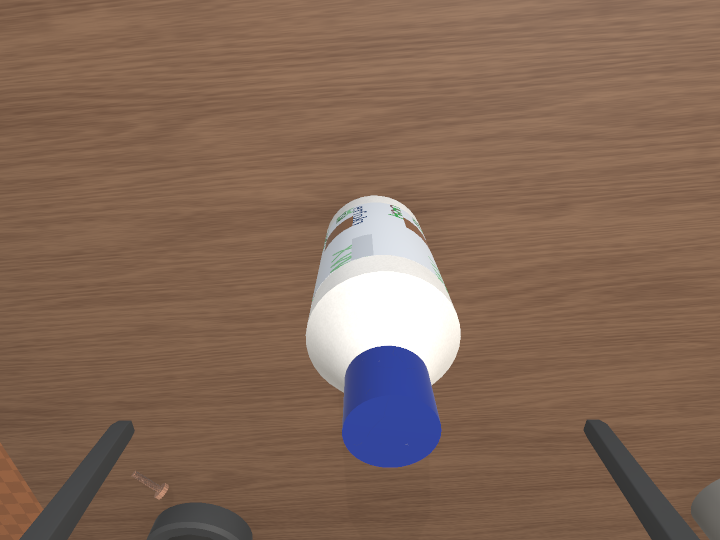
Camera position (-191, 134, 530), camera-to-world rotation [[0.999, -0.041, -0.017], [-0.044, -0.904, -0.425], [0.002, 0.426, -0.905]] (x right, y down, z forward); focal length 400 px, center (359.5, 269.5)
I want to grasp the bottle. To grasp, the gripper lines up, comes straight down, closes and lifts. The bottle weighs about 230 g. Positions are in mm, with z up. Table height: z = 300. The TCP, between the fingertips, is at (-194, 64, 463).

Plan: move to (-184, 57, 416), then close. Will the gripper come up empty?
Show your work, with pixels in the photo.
Open fingertips: (236, 332) and (539, 331)
Their height above the table: 116 mm
Way in: clear.
The fingers overlap it by 31 mm from their tips.
They meet a corner or a slope.
That's too steep for friction to hold.
Answer: Yes
